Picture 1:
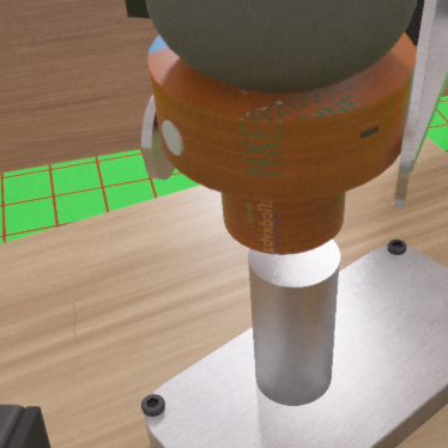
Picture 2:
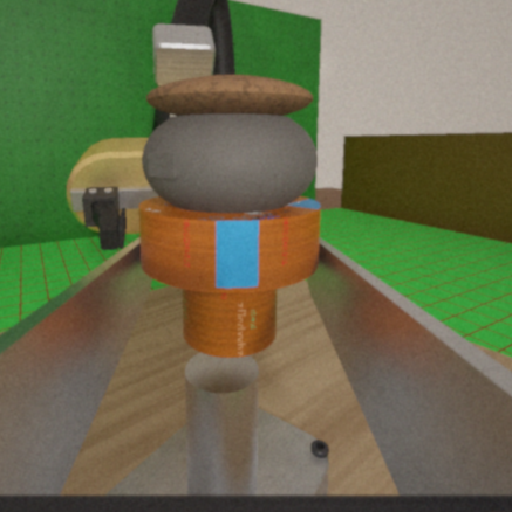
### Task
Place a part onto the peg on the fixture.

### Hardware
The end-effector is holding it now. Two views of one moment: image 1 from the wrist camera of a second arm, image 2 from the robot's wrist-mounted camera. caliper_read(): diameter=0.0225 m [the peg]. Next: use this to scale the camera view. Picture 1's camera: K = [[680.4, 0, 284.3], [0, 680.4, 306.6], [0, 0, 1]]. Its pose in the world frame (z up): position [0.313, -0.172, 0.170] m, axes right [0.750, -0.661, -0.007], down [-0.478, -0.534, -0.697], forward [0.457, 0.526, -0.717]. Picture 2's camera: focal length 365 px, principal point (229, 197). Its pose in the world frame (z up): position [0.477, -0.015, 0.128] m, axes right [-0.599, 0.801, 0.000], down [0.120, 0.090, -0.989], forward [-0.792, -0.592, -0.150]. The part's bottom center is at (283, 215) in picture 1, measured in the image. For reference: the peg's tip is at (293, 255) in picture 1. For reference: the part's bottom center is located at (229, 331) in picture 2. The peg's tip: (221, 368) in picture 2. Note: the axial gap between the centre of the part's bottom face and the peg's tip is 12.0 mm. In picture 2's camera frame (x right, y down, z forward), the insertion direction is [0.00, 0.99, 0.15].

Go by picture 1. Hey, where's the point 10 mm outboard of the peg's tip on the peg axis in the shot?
(294, 223)
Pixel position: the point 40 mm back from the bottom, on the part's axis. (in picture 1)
(281, 49)
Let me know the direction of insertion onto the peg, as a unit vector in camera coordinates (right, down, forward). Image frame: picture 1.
[0.01, 0.70, 0.72]
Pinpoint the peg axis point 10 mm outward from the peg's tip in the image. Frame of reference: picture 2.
(221, 338)
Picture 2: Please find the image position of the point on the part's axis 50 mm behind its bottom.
(229, 166)
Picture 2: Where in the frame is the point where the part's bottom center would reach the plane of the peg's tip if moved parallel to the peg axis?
(229, 367)
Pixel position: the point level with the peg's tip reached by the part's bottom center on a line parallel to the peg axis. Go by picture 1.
(284, 254)
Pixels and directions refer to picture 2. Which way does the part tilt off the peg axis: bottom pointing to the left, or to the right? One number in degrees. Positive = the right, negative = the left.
0.0
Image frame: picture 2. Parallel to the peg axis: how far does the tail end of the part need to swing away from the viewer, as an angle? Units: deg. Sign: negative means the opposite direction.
0.0
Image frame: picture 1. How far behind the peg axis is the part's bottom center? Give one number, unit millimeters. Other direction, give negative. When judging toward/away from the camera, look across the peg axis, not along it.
0.2
